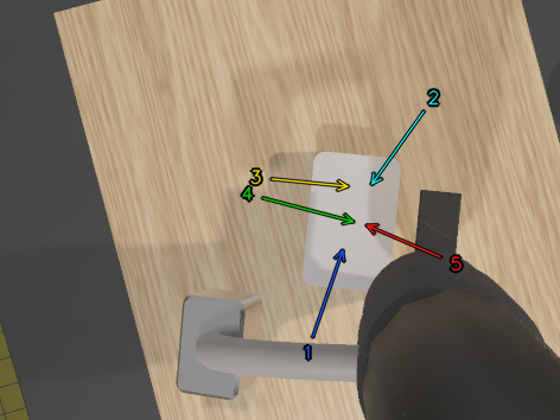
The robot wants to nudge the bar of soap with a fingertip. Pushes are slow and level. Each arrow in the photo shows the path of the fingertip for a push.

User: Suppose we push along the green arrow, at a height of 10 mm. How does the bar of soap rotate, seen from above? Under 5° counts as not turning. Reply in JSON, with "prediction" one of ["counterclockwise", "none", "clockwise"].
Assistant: {"prediction": "none"}
